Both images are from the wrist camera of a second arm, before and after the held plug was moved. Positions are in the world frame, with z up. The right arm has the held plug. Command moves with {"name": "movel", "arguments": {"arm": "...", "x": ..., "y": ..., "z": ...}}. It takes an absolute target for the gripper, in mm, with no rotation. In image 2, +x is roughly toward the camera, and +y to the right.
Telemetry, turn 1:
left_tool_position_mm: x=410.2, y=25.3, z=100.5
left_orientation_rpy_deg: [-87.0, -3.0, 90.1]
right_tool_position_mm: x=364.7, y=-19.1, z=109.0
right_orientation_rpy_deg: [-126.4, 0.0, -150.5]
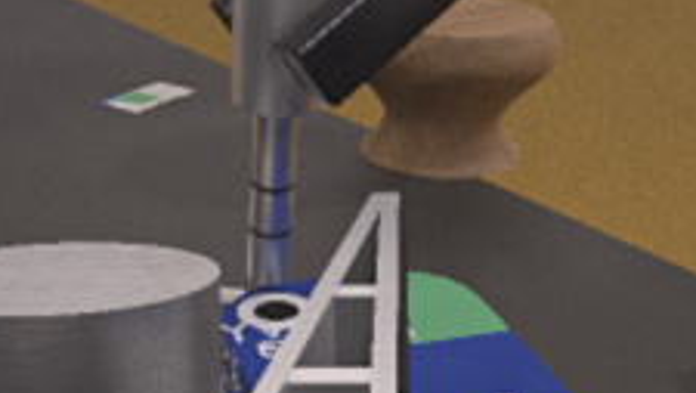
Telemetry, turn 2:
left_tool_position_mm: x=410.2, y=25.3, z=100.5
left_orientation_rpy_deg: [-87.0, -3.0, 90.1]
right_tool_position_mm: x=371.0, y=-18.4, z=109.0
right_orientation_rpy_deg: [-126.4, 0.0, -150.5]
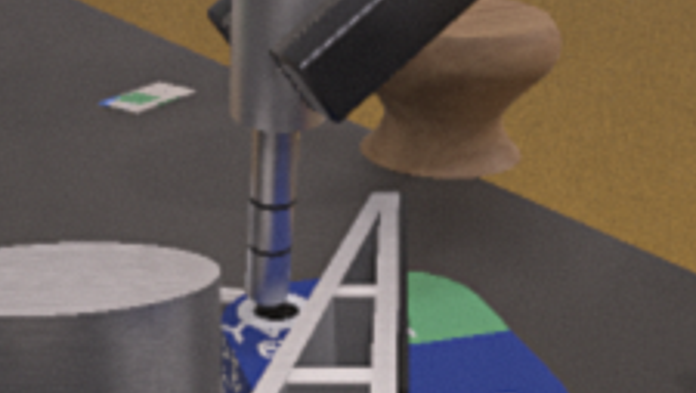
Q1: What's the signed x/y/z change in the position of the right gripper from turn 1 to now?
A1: x=6.3, y=0.7, z=0.0
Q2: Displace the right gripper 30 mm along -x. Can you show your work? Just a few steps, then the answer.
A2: Now at x=371.0, y=-18.4, z=109.0
Move by x=-30.0, y=0.0, z=0.0
x: 371.0 - 30.0 = 341.0
y: -18.4 + 0.0 = -18.4
z: 109.0 + 0.0 = 109.0
=> {"name": "movel", "arguments": {"arm": "right", "x": 341.0, "y": -18.4, "z": 109.0}}
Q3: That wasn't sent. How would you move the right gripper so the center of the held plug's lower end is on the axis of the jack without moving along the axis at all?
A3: {"name": "movel", "arguments": {"arm": "right", "x": 372.3, "y": -16.9, "z": 109.0}}
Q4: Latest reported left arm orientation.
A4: [-87.0, -3.0, 90.1]
